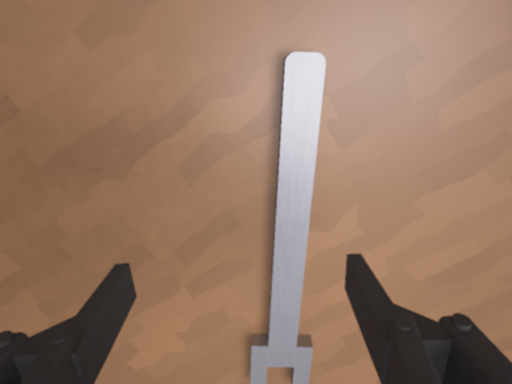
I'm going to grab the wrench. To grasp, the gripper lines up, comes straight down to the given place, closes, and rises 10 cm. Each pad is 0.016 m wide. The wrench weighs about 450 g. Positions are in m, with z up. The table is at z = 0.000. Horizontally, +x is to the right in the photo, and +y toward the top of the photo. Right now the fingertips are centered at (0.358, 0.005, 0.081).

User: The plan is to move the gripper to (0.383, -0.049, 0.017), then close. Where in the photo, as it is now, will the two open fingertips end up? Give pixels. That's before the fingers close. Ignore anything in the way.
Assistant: (222, 286) and (352, 281)

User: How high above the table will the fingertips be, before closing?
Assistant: 0.017 m

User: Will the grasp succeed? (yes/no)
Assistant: no
